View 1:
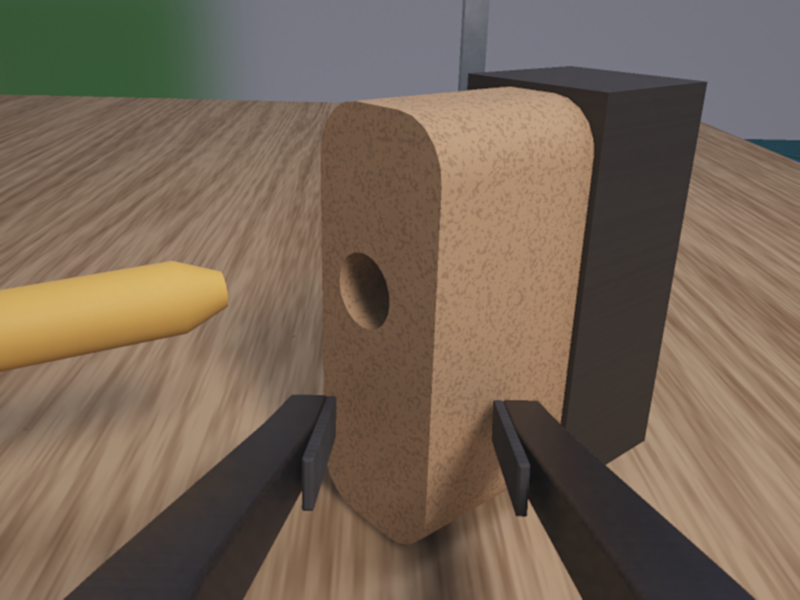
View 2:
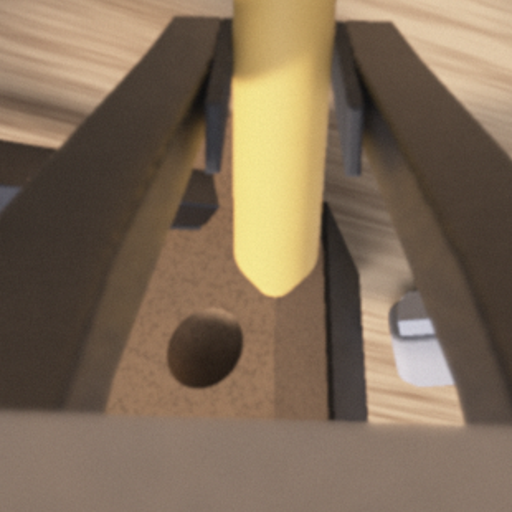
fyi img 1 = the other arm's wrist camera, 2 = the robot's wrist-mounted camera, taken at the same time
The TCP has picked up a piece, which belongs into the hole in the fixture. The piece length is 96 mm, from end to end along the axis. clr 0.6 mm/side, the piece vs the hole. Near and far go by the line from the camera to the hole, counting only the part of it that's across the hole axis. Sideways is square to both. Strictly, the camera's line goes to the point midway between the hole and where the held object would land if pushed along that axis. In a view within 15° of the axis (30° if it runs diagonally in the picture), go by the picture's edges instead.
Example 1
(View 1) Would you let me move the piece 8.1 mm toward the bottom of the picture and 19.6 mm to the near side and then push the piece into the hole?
No. Tilt the piece's back end 4 degrees toward the bottom of the picture and 17 degrees to the near side, pivoting on its tip. Then make that move, and push it straight in.
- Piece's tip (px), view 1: x=223, y=289
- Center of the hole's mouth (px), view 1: x=363, y=291
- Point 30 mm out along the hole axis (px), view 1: x=238, y=327
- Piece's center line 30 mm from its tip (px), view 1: x=73, y=317
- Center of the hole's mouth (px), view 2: x=204, y=347
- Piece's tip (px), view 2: x=275, y=277
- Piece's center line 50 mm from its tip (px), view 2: x=281, y=100
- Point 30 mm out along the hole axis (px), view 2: x=154, y=274
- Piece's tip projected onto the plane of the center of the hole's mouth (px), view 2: x=303, y=329
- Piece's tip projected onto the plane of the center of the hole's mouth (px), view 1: x=306, y=268
